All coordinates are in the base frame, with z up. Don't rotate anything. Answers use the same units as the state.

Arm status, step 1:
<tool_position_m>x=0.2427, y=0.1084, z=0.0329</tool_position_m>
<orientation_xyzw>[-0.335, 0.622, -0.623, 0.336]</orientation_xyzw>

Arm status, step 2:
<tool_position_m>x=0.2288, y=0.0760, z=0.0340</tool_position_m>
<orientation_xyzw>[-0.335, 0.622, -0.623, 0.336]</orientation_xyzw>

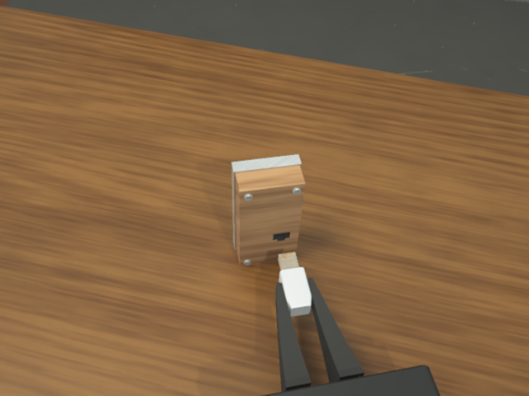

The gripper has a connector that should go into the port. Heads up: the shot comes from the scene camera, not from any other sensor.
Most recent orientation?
[-0.335, 0.622, -0.623, 0.336]

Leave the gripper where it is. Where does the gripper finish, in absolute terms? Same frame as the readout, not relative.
x=0.2288, y=0.0760, z=0.0340

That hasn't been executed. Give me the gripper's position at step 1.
x=0.2427, y=0.1084, z=0.0329

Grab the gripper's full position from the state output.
x=0.2288, y=0.0760, z=0.0340
